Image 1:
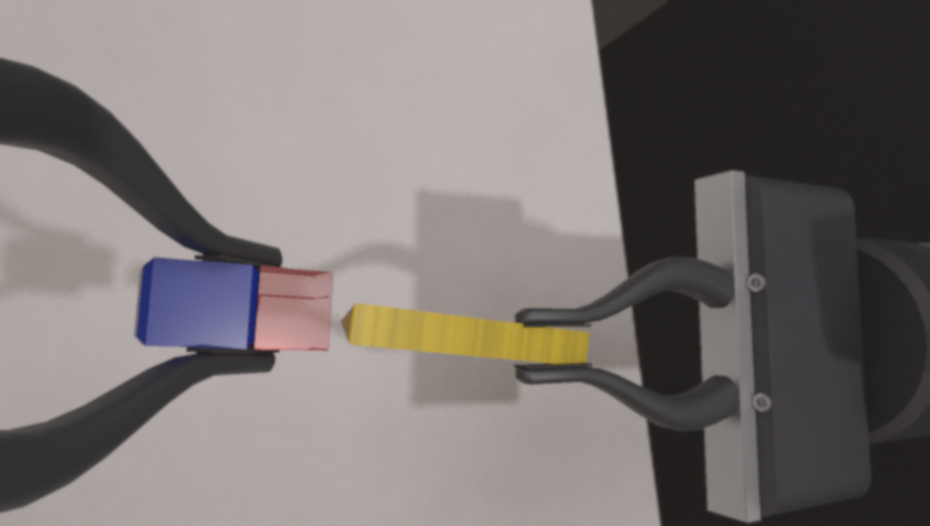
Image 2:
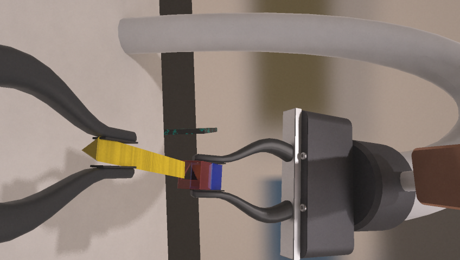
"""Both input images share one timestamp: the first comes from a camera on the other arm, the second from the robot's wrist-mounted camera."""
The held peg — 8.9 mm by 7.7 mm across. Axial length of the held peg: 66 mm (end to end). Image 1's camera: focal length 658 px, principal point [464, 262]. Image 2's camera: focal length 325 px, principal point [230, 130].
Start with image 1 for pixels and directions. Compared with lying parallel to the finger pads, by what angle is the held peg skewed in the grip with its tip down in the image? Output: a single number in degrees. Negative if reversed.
-6
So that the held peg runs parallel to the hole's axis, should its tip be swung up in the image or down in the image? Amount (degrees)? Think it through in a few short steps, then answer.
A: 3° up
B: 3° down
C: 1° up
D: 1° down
Tip at [347, 322]
50 mm back along its center line: [534, 343]
If it were straight, that would be at [538, 331]
The difference has a component of 11.6 px down in the image
At about 3.99 px/mm, that's 11.6 / 3.99 = 2.9 mm
Its back end leans asin(2.9 / 50) = 3° that way, so its tip points up in the image
Answer: B
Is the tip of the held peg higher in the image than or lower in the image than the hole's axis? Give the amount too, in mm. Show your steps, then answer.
Tip at [347, 322], hole at [321, 312]
Gap along the axis ≈ 6.3 mm
Pushed straight in, it lands at [318, 321]
Its miss has a component of 9.4 px down in the image
Scale that way ≈ 4.79 px/mm
Offset = 9.4 / 4.79 = 2.0 mm
Answer: lower, 2.0 mm
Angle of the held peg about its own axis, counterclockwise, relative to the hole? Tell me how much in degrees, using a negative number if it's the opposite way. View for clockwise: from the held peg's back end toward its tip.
-26
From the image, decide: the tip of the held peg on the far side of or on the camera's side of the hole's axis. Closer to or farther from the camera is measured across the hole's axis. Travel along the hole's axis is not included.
far side
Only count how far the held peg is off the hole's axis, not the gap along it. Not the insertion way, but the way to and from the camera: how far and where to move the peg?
2.1 mm closer to the camera
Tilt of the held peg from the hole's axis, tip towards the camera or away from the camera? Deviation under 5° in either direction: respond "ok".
ok
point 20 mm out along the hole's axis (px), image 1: [409, 316]
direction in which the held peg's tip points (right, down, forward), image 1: [-0.86, -0.15, -0.49]
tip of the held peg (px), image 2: [180, 170]
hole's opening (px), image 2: [189, 174]
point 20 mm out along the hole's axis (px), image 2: [171, 172]
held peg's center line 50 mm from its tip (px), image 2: [120, 155]
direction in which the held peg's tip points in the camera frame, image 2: [0.34, 0.23, 0.91]
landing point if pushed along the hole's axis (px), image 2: [186, 171]
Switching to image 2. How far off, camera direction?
2.3 mm too far from the camera.
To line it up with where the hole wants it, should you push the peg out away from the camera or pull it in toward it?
Pull in
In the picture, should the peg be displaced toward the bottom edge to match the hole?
Yes
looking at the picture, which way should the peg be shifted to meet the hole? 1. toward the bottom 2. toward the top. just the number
1
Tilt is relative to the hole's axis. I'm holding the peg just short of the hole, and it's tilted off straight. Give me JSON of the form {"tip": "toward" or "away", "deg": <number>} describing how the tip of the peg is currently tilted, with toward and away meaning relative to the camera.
{"tip": "toward", "deg": 2}
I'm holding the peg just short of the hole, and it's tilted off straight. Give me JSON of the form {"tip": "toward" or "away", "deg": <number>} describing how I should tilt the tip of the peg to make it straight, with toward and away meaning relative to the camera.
{"tip": "away", "deg": 2}
